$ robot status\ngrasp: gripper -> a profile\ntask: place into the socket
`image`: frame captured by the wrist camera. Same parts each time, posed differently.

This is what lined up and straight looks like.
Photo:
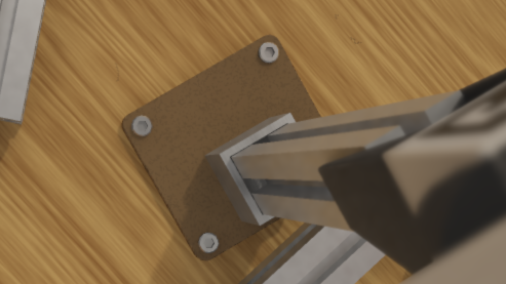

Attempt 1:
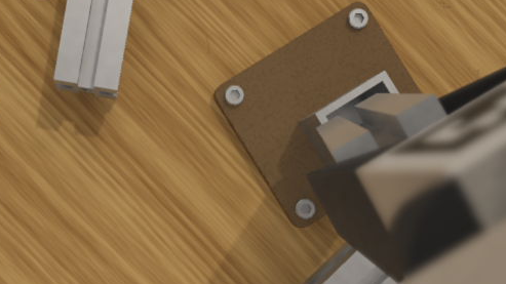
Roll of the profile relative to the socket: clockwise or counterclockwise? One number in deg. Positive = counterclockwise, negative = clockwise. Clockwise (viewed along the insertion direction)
-1.6
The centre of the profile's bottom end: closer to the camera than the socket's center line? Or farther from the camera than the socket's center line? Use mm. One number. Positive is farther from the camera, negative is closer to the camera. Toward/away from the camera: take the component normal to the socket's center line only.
-4.9
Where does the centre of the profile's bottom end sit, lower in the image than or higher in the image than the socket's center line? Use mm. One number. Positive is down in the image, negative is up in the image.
2.8
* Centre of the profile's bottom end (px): [362, 139]
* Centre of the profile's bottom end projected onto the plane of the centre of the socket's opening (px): [359, 140]
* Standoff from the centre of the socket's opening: 3.0 mm

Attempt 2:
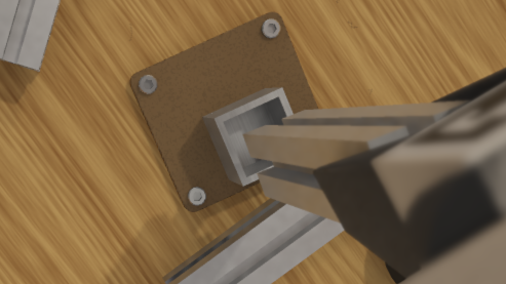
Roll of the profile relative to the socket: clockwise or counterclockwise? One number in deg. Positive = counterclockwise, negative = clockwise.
-3.1
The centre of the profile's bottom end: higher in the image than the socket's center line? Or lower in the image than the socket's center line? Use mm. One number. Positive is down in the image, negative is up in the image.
3.5
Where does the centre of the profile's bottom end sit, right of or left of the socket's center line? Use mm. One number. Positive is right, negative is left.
-0.6
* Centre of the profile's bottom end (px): [284, 153]
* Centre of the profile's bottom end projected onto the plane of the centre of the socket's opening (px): [260, 147]
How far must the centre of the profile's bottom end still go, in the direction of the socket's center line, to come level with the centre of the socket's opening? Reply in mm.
Unclear from nearly end-on: roughly 22 to 51 mm. A look from the side would help.

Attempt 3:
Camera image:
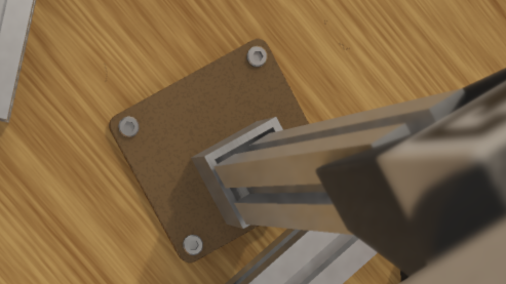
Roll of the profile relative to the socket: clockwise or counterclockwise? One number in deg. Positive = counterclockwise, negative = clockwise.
1.3
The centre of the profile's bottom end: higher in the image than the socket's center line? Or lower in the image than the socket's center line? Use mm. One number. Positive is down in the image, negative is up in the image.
1.8
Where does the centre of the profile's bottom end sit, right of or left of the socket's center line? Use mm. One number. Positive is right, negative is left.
-1.1
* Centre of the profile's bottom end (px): [257, 178]
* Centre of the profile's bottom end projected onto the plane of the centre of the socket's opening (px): [256, 178]
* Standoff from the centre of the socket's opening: 1.9 mm

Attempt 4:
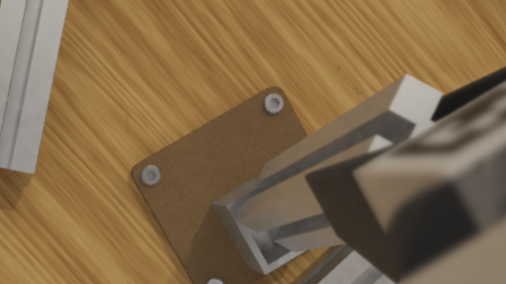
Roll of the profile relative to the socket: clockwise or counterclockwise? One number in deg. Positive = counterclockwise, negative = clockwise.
31.6
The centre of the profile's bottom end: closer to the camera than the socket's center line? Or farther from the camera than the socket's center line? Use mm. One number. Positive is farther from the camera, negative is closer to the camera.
-3.4
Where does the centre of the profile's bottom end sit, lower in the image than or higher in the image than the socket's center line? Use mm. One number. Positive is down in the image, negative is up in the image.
-3.9
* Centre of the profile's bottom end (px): [280, 207]
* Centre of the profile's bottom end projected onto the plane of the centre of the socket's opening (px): [271, 206]
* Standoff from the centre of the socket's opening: 8.8 mm

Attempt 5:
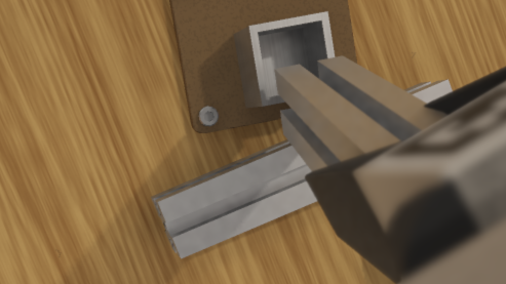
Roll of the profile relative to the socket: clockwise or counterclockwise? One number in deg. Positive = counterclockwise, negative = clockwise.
1.0
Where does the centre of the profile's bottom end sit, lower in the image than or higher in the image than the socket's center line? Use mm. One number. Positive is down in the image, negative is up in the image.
11.8
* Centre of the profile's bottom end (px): [312, 95]
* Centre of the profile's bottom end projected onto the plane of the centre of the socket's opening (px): [300, 97]
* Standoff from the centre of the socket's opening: 12.0 mm
